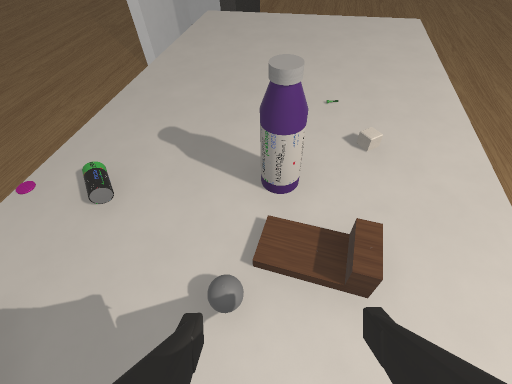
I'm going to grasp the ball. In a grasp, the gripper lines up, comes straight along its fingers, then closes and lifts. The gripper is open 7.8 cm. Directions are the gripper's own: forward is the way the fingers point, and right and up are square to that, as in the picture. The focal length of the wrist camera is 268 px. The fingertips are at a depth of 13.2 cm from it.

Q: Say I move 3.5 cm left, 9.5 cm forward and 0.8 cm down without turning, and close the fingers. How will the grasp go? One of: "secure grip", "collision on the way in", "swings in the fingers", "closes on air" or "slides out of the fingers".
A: slides out of the fingers

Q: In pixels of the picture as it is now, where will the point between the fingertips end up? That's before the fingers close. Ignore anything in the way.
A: (231, 272)
